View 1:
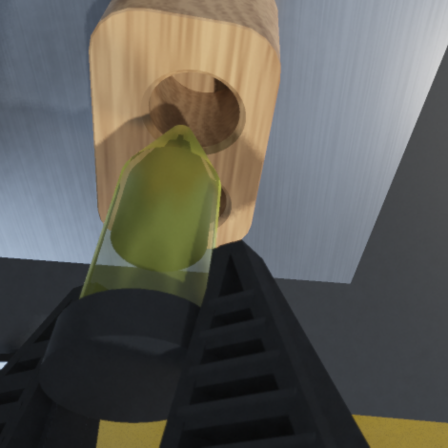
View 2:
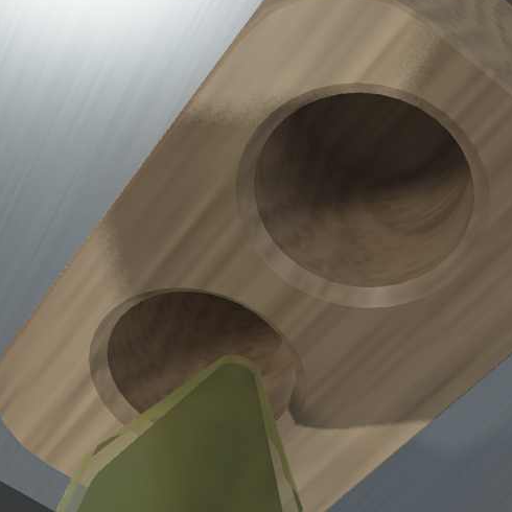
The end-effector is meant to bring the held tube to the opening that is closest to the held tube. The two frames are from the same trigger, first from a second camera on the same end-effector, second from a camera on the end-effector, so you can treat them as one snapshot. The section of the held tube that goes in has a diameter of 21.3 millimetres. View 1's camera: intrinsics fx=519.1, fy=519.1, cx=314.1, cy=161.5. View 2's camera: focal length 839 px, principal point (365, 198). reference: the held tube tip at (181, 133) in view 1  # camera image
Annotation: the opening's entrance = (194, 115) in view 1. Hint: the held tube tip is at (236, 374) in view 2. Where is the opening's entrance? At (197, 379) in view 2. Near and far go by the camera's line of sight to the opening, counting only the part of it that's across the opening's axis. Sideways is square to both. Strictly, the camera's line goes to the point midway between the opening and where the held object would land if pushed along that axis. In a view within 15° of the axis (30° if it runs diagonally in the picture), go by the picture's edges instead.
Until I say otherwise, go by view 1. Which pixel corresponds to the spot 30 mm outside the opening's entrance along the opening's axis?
(178, 200)
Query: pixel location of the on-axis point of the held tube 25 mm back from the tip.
(167, 204)
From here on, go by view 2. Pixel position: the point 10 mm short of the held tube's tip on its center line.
(213, 441)
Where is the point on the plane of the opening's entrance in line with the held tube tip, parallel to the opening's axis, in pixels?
(239, 365)
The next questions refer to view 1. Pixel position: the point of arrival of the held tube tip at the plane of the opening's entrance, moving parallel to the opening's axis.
(182, 130)
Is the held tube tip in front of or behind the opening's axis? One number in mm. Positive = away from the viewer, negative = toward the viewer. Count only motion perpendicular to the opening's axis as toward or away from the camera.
5
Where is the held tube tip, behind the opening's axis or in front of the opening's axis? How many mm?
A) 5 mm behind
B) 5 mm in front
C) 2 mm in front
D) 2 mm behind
A
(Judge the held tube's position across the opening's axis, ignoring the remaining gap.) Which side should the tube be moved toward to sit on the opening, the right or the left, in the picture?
right
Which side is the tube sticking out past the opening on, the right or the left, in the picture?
left
